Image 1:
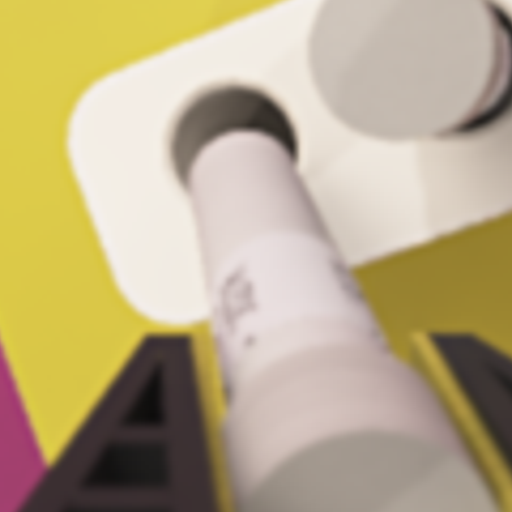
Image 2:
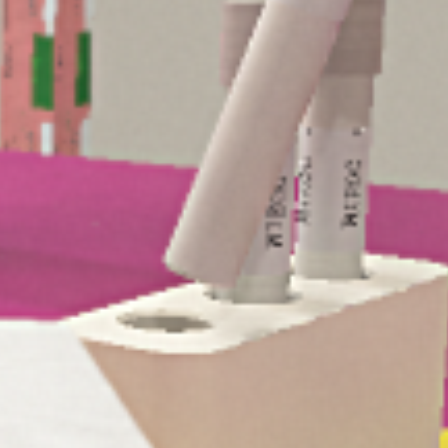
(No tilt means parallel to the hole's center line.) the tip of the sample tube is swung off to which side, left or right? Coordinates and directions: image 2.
left
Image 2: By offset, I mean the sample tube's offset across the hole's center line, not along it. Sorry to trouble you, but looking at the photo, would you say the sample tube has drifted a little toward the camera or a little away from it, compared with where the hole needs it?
toward
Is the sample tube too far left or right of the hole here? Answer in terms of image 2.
right
